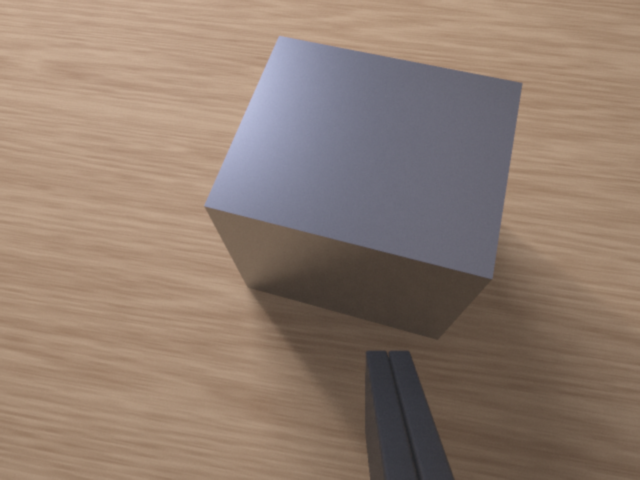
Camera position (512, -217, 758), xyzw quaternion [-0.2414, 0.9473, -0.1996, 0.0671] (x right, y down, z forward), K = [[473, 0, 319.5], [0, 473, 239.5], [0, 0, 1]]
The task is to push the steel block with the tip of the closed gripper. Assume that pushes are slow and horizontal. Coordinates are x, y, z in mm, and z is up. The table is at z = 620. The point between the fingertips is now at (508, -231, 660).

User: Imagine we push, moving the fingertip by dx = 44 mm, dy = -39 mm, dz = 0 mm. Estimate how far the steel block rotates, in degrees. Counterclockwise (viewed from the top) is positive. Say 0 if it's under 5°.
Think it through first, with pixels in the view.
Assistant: The push goes from (386, 389) to (293, 153).
In the view, it goes mostly up.
The center of mass is at (364, 200). Projected to the push's height, it's at (368, 171).
The push's line passes left of the center of mass.
Pushing up, left of the center of mass, turns it clockwise.
Answer: -34
